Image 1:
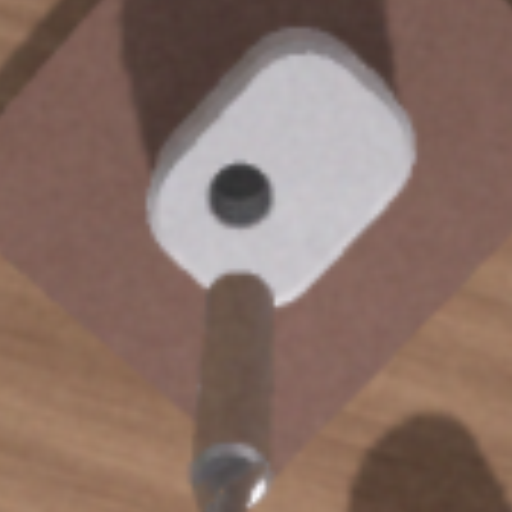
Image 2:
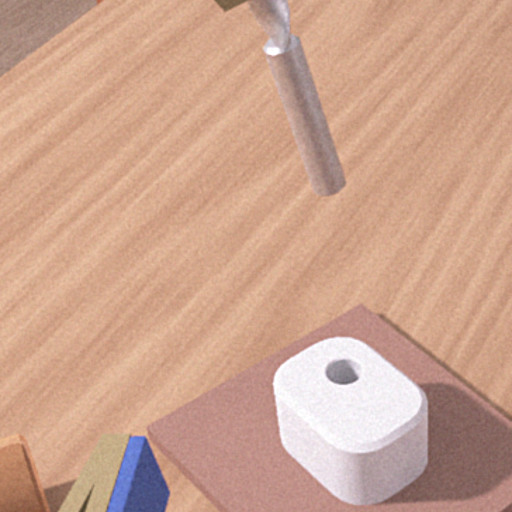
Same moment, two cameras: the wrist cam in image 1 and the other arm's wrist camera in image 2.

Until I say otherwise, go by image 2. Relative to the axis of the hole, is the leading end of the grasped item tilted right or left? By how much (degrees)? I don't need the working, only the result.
12.2° right

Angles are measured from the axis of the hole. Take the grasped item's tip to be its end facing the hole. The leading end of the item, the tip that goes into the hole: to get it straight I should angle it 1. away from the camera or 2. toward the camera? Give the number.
1
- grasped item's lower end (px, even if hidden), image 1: [239, 298]
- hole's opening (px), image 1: [239, 195]
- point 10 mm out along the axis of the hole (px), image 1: [240, 209]
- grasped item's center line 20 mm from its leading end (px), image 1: [235, 391]
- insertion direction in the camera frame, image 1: [0.03, -0.29, 0.96]
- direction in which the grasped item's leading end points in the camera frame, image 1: [0.05, -0.50, 0.87]
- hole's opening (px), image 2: [344, 370]
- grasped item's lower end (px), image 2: [330, 188]
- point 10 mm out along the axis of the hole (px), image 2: [342, 342]
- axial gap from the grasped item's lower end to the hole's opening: 57.4 mm
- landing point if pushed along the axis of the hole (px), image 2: [344, 370]
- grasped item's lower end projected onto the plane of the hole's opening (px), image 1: [239, 195]

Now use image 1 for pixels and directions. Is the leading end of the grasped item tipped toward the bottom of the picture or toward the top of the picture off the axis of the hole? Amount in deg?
12.8° up

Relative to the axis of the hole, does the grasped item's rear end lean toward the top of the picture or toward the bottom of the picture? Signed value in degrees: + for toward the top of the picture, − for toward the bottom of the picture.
-12.8
